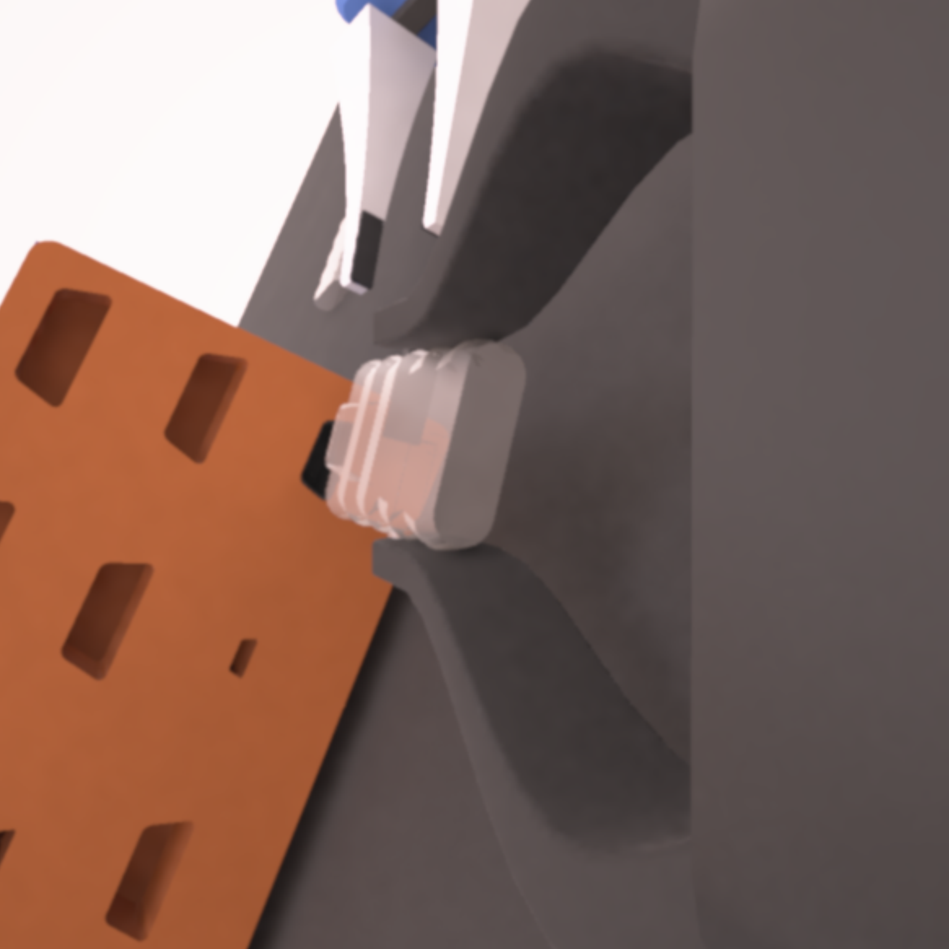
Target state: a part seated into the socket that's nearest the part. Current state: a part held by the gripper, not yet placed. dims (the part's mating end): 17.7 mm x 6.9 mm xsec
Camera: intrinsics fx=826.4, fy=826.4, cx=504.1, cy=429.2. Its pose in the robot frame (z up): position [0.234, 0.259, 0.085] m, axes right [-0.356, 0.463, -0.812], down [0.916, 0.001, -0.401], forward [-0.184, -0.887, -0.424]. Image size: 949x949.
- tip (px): (342, 438)
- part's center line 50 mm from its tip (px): (426, 441)
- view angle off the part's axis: 16°
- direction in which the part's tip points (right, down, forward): [-0.46, 0.00, 0.89]
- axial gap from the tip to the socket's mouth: 8.1 mm
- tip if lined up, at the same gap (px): (338, 457)
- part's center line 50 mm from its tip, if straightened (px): (426, 441)
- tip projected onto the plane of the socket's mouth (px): (332, 438)
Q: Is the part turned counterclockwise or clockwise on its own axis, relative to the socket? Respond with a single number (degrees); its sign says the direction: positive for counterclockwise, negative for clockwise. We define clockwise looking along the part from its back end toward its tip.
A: 9
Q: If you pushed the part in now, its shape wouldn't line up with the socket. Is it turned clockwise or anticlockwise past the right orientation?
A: It's turned anticlockwise past it.
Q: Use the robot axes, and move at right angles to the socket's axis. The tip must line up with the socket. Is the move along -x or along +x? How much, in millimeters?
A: +x, 4.4 mm
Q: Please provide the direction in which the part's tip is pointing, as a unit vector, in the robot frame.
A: [0.00, -1.00, 0.00]
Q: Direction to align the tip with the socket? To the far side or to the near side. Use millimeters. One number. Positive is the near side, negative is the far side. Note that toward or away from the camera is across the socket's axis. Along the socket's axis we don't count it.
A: 0.7
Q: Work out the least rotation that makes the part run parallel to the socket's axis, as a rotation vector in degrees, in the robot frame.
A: [0, 0, 0]
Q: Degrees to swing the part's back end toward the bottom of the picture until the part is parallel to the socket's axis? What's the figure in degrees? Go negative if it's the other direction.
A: 0
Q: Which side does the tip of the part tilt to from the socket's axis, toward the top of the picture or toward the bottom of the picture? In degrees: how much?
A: 0°
